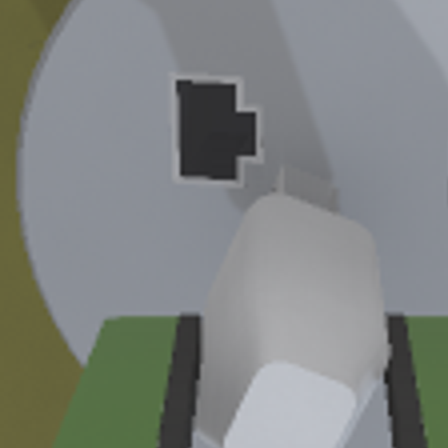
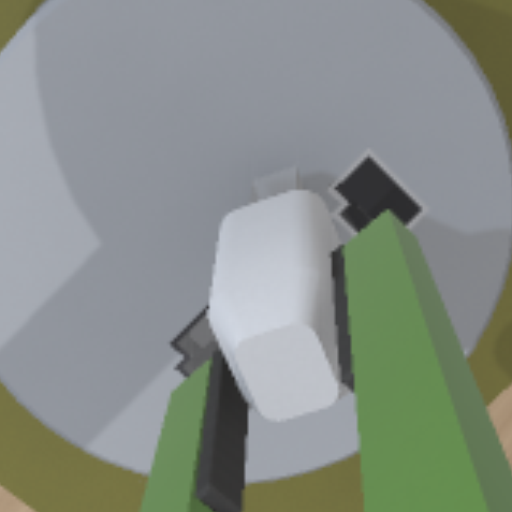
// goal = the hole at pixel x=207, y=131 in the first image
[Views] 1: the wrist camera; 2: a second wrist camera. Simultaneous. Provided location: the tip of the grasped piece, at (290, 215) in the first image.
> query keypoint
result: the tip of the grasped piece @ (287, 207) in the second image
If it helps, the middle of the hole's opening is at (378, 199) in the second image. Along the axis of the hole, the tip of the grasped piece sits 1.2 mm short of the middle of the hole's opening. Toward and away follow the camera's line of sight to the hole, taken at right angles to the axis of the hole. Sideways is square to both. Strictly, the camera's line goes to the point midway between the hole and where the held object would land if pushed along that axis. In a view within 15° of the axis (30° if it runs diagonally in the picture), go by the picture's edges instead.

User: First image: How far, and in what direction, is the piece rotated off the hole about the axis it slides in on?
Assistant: 24 degrees clockwise

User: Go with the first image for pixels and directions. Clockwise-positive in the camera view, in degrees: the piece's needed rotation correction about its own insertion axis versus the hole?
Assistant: -24°

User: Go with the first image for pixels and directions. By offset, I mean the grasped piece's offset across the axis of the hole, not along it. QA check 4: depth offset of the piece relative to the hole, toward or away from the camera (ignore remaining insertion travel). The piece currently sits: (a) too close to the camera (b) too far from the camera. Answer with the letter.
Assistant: b

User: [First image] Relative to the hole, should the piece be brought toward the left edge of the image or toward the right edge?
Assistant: It should be brought toward the left edge.

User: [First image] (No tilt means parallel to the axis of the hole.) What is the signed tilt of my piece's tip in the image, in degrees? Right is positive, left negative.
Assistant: -10°

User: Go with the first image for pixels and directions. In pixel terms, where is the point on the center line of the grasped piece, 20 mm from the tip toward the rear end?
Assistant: (289, 298)

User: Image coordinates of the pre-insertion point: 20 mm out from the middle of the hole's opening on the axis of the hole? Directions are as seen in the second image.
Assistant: (413, 243)

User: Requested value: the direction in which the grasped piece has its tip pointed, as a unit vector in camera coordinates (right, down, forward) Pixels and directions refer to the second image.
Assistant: [0.00, -0.38, 0.92]

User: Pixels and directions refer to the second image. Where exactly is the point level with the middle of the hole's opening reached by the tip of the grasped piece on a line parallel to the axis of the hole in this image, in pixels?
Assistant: (286, 205)

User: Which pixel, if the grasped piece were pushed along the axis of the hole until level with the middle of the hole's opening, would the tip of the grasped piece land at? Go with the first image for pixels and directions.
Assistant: (292, 211)

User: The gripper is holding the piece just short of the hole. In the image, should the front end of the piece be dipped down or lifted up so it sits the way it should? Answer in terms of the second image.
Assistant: down

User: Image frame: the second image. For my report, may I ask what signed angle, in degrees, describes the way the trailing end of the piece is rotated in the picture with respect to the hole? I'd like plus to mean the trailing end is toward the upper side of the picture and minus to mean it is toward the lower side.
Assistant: -8°

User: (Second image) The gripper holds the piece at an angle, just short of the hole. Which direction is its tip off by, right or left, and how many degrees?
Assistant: Right, 8 degrees

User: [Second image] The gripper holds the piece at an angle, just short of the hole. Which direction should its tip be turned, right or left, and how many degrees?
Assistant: Left, 8 degrees
